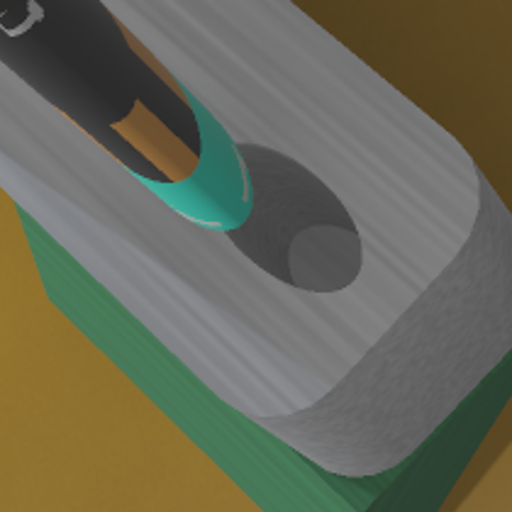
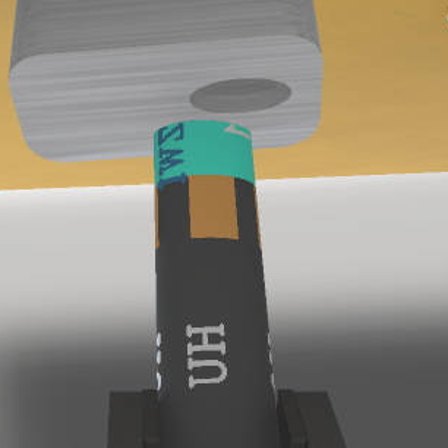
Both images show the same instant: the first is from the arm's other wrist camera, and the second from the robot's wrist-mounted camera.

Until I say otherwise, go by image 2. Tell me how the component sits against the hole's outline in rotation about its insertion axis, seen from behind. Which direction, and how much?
Clockwise, 6 degrees
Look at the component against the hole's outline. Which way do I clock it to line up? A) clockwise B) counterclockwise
B
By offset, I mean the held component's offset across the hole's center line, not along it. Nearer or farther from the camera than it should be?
farther
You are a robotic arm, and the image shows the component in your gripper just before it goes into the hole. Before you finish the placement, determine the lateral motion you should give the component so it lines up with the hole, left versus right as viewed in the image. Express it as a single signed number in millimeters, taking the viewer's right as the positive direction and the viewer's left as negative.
+8 mm
